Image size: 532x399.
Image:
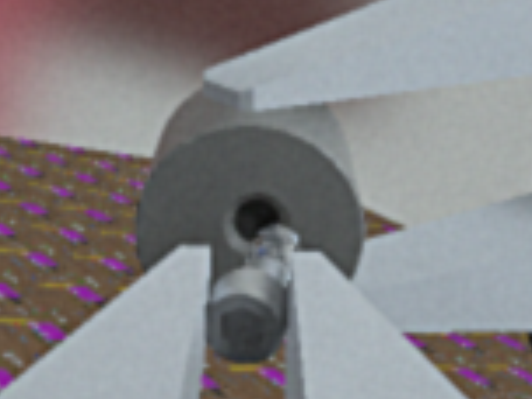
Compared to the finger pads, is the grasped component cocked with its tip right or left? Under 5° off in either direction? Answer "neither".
Right
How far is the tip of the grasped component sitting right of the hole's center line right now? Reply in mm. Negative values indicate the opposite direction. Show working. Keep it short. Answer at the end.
Tip at [276, 246], hole at [256, 225]
Gap along the axis ≈ 10.7 mm
Pushed straight in, it lands at [276, 224]
Its miss has a component of 19.4 px right
Scale that way ≈ 5.63 px/mm
Offset = 19.4 / 5.63 = 3.4 mm
=> 3.4
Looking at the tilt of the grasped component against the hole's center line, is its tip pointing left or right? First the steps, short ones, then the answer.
Tip at [276, 246]
30 mm back along its center line: [244, 321]
If it were straight, that would be at [277, 323]
The difference has a component of 32.2 px left
At about 6.92 px/mm, that's 32.2 / 6.92 = 4.7 mm
Its tail end leans asin(4.7 / 30) = 9° that way, so its tip points right
=> Right
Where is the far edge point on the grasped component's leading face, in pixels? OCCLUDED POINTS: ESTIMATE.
[276, 267]
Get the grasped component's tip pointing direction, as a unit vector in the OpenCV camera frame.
[0.23, -0.34, 0.91]
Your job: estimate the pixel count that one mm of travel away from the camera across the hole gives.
5.2
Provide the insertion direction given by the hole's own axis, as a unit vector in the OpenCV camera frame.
[0.07, -0.35, 0.93]
